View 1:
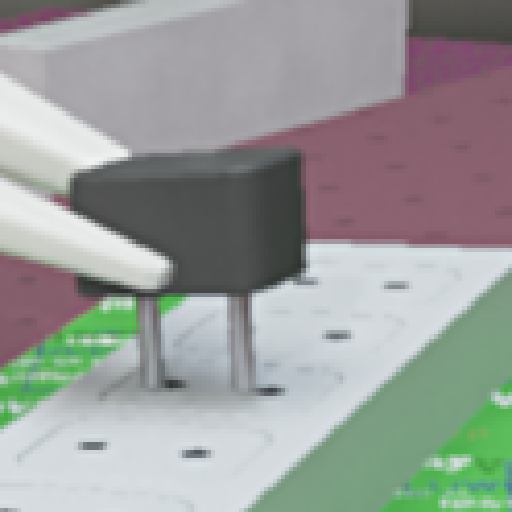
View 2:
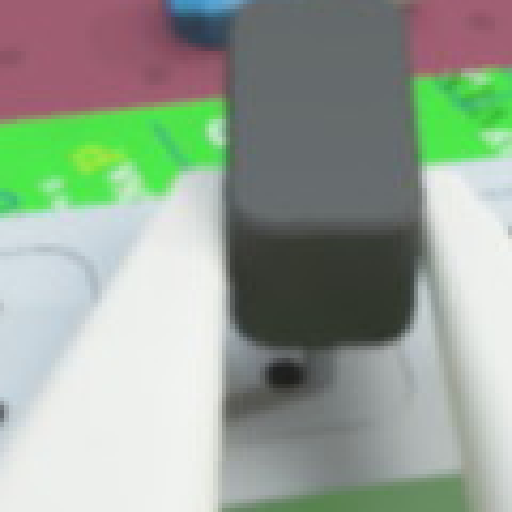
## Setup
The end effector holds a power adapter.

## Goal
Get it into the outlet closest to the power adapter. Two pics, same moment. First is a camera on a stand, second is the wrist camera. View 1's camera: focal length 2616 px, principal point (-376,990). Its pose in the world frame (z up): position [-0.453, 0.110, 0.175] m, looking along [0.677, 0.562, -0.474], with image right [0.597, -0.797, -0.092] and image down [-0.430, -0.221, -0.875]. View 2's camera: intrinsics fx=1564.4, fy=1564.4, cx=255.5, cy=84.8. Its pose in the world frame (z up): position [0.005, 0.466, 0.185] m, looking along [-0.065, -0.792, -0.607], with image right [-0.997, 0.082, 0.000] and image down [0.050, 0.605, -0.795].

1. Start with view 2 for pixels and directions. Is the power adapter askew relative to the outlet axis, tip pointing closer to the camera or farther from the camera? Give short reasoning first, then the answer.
If it were straight, the power adapter would be seen about 44° from end-on
It's seen about 38° from end-on
Its top leans 44 - 38 = 6° closer to the camera, so its tip points farther from the camera
Final answer: farther
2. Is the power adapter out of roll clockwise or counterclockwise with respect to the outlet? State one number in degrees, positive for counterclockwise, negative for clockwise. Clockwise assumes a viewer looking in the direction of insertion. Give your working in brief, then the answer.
Across its tip, its midline runs from (302,319) to (333,319)
Matched to the outlet, that would run from (302,321) to (333,316)
So it's rolled about 10° clockwise
Final answer: -10
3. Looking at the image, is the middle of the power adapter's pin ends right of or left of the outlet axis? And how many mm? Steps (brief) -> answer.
Tip at (318,319), outlet at (270,321)
Gap along the axis ≈ 1.3 mm
Pushed straight in, it lands at (317,326)
Its miss has a component of 47.3 px right
Scale that way ≈ 7.48 px/mm
Offset = 47.3 / 7.48 = 6.3 mm
Final answer: right, 6.3 mm
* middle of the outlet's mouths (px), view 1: (220,388)
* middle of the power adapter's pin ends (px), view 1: (199,389)
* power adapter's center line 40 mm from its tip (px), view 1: (183,165)
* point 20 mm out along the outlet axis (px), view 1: (222,279)
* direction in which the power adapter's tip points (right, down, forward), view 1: [0.16, 0.91, 0.39]
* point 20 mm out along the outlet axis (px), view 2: (271,209)
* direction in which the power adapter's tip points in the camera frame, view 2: [0.02, 0.73, 0.69]
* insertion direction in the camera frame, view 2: [0.00, 0.79, 0.61]
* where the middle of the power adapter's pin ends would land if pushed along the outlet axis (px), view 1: (198,396)
